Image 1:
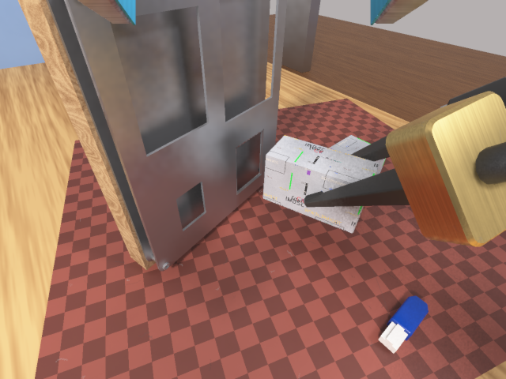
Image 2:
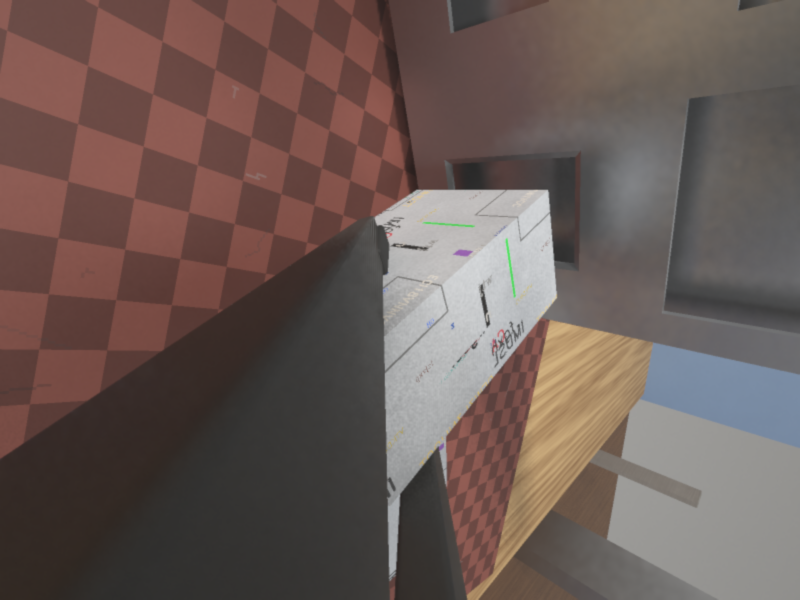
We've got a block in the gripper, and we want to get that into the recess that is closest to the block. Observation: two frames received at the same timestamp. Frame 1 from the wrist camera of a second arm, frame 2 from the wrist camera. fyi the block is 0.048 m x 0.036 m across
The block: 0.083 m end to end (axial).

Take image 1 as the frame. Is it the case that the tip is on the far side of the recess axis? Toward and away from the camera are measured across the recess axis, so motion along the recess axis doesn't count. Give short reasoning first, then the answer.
Image 1: tip at [273, 167], recess at [250, 162]
Image 2: tip at [484, 239], recess at [507, 212]
Let g be the gap along the axis, d the offset away from image 1's camera, and s the offset downward in image 1
s ≈ -4.8 mm
In image 1 it looks 20.5 mm out along the axis: 0.87 g + 0.48 d = 20.5
In image 2 it looks 10.9 mm out along the axis: 0.55 g + 0.79 d + 0.28 s = 10.9
Solving: g = 24.4 mm, d = -1.5 mm
So: No
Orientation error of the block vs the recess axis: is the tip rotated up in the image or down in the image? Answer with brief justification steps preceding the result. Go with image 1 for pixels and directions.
Tip at [273, 167]
50 mm back along its center line: [326, 185]
If it were straight, that would be at [323, 189]
The difference has a component of 4.7 px up in the image
At about 1.21 px/mm, that's 4.7 / 1.21 = 3.9 mm
Its tail end leans asin(3.9 / 50) = 4° that way, so its tip points down in the image
So: Down
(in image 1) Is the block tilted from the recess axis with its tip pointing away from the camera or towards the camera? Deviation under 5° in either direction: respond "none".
Towards
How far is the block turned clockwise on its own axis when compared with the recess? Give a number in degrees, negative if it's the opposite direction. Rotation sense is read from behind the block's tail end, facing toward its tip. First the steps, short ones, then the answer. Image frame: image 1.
Across its tip, its midline runs from [271, 186] to [275, 145]
Matched to the recess, that would run from [271, 186] to [275, 145]
So it's rolled about 0°
So: 0
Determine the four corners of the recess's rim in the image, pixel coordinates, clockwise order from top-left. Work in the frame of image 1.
[237, 148], [262, 131], [260, 173], [238, 192]
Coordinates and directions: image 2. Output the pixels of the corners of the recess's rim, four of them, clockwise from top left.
[449, 164], [574, 157], [573, 265], [459, 251]
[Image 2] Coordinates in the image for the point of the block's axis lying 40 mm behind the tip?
[410, 305]
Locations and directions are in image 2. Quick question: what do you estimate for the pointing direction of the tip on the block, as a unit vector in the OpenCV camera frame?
[0.64, -0.54, 0.54]
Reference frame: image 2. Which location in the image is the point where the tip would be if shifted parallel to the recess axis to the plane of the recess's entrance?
[519, 217]
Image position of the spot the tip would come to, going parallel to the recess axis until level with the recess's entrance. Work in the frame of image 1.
[251, 157]
